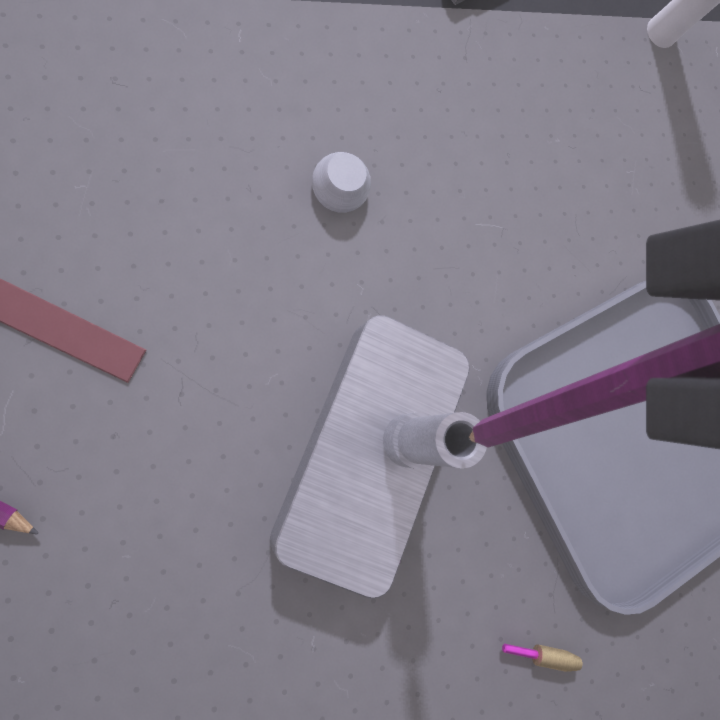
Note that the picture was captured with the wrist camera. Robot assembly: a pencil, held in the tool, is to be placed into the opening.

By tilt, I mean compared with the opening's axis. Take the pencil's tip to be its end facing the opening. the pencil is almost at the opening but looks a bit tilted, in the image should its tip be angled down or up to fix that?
its tip should be angled up.

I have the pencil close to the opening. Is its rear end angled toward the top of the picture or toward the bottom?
Top

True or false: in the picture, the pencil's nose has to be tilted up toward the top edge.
True
